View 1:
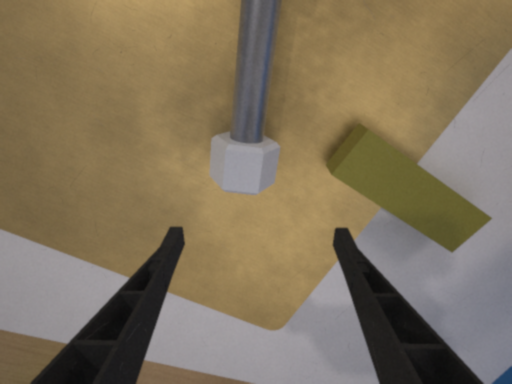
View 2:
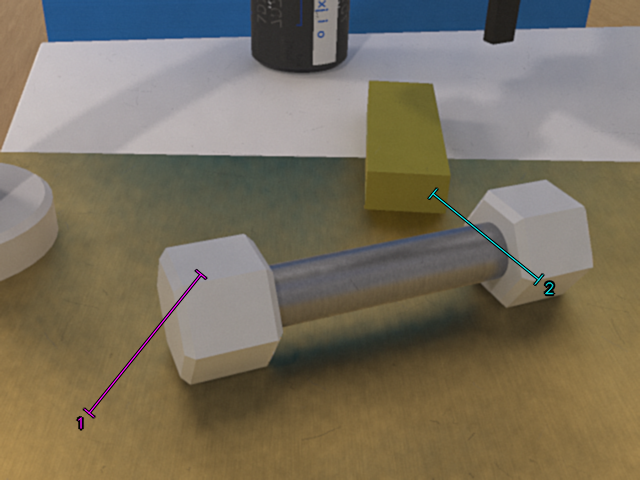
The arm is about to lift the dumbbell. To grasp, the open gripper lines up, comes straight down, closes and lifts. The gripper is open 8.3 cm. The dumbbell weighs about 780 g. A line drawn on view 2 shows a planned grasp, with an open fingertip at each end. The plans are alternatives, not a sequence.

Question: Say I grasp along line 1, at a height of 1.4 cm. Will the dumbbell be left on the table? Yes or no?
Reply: Yes

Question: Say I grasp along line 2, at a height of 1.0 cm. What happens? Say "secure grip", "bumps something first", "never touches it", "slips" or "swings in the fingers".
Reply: bumps something first
